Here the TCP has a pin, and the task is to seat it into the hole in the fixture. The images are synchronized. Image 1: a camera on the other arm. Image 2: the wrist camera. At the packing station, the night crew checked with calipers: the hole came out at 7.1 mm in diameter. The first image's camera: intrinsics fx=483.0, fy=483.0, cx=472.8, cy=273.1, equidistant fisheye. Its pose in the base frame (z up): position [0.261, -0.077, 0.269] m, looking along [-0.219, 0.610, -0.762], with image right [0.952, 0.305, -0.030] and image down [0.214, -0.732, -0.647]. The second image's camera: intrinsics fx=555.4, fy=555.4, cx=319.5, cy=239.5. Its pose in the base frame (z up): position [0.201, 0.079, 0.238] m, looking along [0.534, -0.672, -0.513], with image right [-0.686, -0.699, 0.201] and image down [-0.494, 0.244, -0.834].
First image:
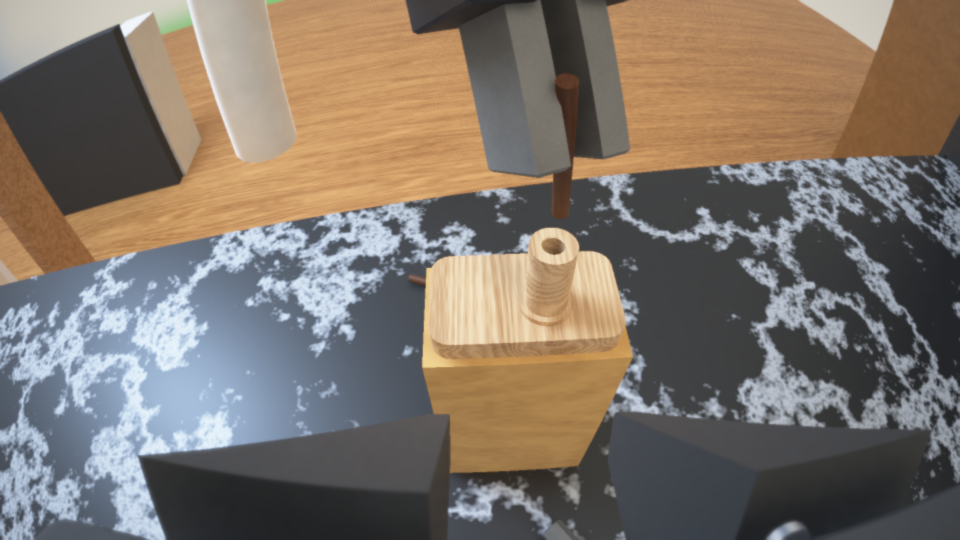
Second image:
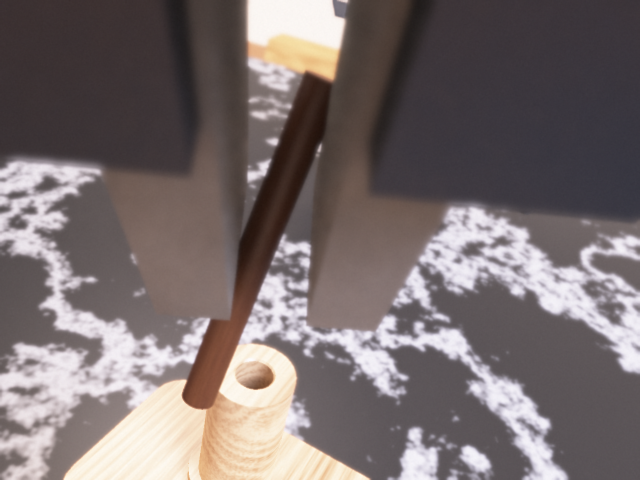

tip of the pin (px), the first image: (560, 211)
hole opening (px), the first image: (553, 245)
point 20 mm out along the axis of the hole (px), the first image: (560, 195)
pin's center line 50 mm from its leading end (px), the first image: (566, 95)
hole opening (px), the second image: (254, 373)
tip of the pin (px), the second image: (198, 397)
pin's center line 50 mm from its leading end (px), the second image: (312, 109)
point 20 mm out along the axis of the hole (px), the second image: (271, 286)
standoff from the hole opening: 2.4 mm
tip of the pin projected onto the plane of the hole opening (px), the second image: (196, 407)
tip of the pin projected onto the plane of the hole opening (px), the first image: (559, 217)
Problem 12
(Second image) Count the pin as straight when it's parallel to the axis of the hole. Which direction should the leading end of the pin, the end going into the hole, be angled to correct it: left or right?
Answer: right
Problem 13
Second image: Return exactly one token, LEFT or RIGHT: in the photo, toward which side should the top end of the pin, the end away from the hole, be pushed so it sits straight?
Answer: LEFT
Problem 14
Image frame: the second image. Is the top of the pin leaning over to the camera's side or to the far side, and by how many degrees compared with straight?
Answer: To the far side, 10 degrees.
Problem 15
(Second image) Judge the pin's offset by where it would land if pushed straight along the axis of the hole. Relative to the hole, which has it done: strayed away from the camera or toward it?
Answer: toward
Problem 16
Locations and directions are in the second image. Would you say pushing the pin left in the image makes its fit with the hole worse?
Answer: Yes
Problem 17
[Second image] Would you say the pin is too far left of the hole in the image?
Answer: Yes
